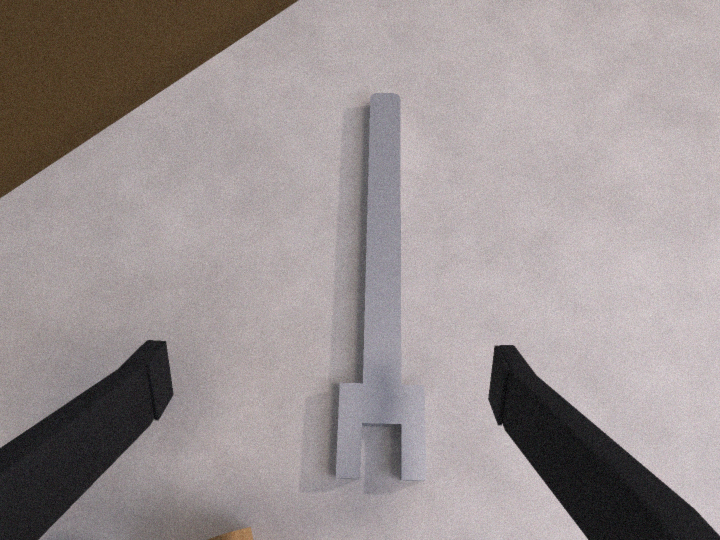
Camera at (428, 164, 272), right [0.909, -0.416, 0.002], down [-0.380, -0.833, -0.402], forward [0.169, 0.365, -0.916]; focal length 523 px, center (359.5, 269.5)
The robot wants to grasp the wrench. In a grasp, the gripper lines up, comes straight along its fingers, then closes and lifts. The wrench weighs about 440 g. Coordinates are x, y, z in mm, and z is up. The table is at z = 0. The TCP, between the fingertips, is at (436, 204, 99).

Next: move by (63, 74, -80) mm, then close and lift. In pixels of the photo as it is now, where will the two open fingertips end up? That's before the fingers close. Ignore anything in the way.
(292, 232) and (489, 234)

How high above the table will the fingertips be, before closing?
19 mm

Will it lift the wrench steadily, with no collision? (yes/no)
no

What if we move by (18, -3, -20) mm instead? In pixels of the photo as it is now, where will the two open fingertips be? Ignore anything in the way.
(235, 367) and (523, 371)

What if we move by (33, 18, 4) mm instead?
(243, 279) and (548, 283)

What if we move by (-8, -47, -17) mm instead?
(203, 518) and (529, 523)

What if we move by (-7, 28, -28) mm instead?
(157, 329) and (424, 332)

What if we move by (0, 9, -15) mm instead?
(177, 355) and (469, 359)

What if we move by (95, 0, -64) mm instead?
(408, 316) and (633, 319)

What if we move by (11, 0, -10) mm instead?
(209, 361) and (511, 366)

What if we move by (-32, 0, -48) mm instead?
(133, 427) and (396, 430)
